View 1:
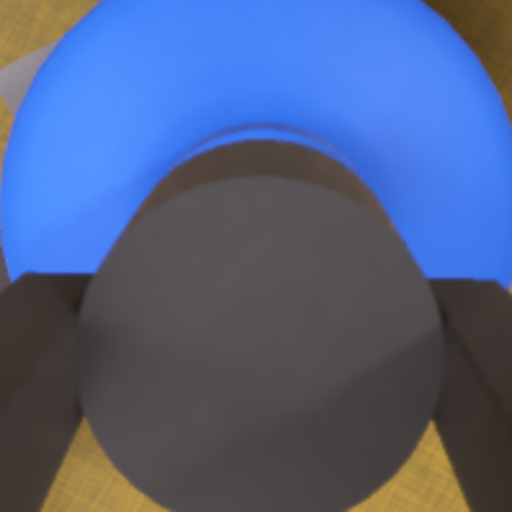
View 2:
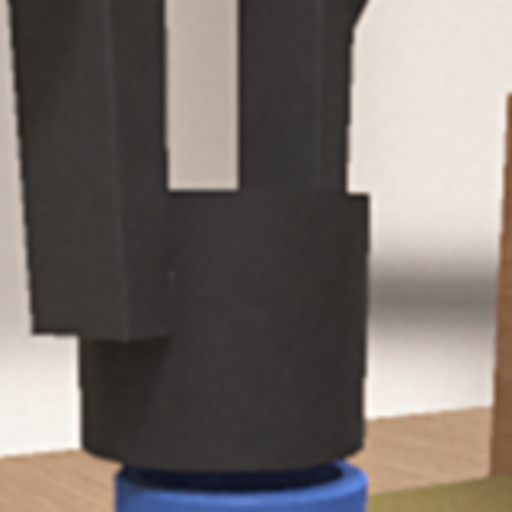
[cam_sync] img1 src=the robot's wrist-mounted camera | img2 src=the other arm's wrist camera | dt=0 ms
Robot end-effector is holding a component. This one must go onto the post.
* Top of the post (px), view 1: (263, 252)
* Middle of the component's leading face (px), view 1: (261, 279)
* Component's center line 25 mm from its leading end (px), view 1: (260, 355)
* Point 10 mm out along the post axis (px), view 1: (262, 275)
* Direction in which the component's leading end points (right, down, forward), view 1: [-0.03, -0.13, 0.99]
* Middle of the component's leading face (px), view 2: (222, 444)
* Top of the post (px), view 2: (240, 470)
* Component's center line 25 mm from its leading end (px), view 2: (222, 204)
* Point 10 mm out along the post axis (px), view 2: (240, 376)
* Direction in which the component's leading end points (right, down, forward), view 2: [0.00, 0.98, 0.18]
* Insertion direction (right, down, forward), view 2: [0.00, 0.98, 0.19]
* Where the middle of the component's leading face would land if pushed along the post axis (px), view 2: (222, 468)
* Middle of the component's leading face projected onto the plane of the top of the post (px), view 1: (261, 273)

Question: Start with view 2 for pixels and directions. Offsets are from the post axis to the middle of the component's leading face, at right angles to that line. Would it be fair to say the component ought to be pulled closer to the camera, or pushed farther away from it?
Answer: pulled

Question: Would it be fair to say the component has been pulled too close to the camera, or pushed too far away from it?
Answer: pushed

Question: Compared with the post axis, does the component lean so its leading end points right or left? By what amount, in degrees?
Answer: 0 deg

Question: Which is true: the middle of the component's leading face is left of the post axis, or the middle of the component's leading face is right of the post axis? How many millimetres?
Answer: Left, 1.9 mm

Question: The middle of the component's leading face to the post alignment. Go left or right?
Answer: Right
